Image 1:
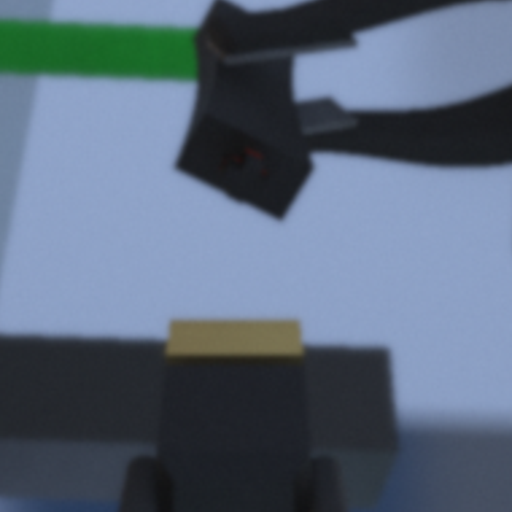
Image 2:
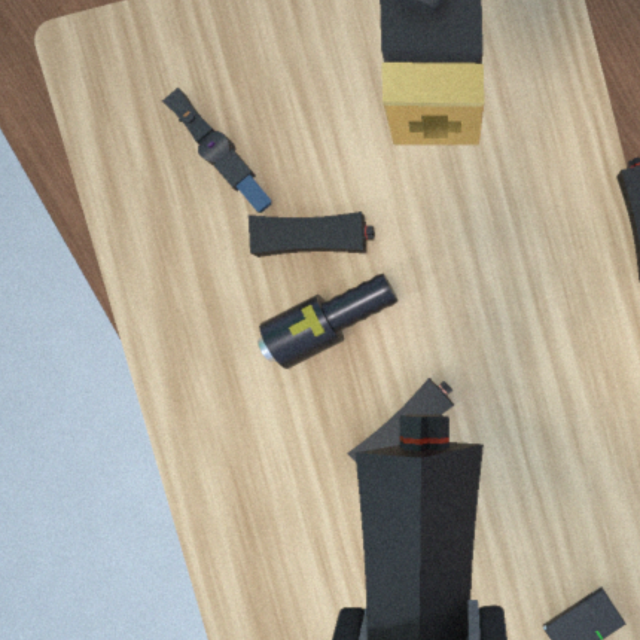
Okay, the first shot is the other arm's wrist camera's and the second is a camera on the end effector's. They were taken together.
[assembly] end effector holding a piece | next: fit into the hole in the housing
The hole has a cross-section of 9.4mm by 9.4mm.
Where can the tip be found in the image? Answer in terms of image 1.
(243, 183)
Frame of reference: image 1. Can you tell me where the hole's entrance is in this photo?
(235, 371)
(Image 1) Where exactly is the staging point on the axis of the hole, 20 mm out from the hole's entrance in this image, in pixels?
(236, 277)
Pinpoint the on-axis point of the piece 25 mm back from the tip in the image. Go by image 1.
(244, 122)
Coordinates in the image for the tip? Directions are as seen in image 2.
(424, 415)
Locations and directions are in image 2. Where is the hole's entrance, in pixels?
(435, 127)
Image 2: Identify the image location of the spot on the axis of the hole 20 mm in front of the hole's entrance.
(438, 239)
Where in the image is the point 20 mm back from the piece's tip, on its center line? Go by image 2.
(423, 526)
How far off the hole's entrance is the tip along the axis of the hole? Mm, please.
51.7 mm
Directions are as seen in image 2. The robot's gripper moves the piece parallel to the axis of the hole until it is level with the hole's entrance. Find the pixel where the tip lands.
(416, 124)
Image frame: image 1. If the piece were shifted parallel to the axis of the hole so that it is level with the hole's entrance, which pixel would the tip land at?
(244, 392)
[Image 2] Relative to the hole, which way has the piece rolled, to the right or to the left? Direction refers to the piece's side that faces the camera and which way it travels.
left
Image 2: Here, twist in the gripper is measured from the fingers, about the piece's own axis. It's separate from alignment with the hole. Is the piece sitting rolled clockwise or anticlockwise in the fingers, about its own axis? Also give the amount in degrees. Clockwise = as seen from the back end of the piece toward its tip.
28° anticlockwise
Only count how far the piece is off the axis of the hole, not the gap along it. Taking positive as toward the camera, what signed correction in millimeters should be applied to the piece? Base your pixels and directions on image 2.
-1.1 mm
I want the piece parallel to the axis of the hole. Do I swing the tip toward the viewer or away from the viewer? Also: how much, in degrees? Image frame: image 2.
0°
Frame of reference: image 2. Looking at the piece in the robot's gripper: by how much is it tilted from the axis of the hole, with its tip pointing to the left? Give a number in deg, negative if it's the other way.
-2
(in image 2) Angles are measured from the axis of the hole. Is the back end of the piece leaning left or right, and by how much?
Left, 2°
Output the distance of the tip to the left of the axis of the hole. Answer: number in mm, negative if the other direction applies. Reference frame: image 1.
-1.2
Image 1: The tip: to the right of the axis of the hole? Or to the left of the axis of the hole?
right
